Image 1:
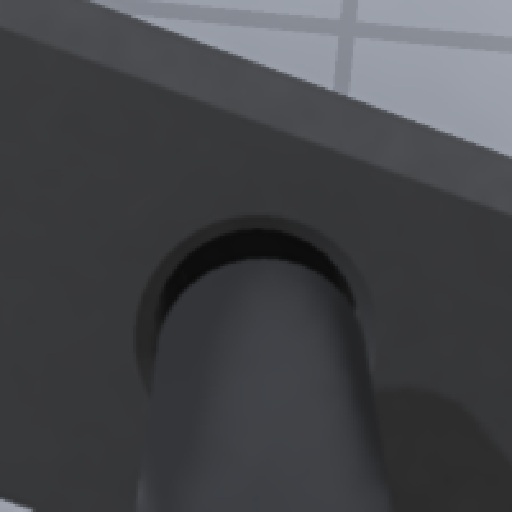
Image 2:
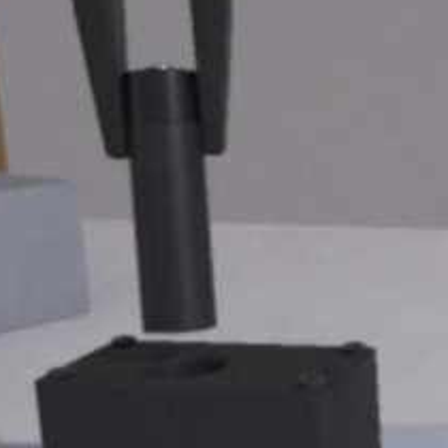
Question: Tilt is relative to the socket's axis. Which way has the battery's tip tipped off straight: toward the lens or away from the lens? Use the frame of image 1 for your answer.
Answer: Toward the lens, by 8°.

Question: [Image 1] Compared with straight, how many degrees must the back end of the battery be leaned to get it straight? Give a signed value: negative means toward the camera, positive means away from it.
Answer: -8°

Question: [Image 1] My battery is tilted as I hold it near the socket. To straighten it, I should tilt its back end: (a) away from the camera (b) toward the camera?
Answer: b

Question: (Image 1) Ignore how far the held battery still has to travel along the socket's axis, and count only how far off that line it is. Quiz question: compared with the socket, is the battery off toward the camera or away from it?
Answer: Toward it

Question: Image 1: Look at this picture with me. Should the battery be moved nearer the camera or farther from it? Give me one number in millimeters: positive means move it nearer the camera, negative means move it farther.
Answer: -0.8 mm

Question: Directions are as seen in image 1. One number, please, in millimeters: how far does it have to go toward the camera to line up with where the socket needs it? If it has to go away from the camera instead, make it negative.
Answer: -0.8 mm
